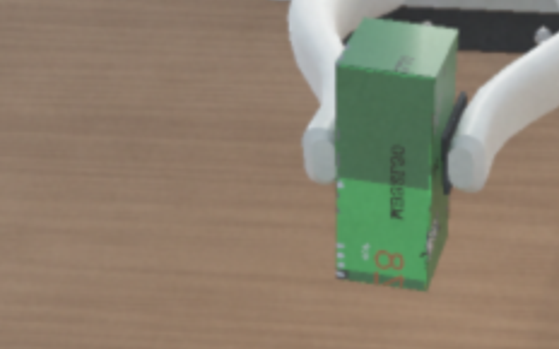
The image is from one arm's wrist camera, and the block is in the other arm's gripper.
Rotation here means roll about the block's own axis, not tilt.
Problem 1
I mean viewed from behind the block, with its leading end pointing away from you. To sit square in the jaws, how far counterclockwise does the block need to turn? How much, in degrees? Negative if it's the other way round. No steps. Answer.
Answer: -5
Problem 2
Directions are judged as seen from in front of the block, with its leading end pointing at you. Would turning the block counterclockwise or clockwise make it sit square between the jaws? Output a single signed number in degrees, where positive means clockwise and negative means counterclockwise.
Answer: -5
